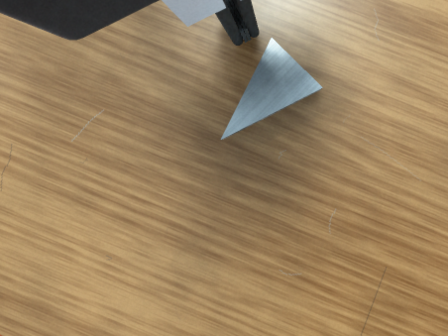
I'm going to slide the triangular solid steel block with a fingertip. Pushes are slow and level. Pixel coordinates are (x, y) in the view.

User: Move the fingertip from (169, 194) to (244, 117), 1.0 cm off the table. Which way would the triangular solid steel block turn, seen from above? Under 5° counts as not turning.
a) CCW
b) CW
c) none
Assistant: c
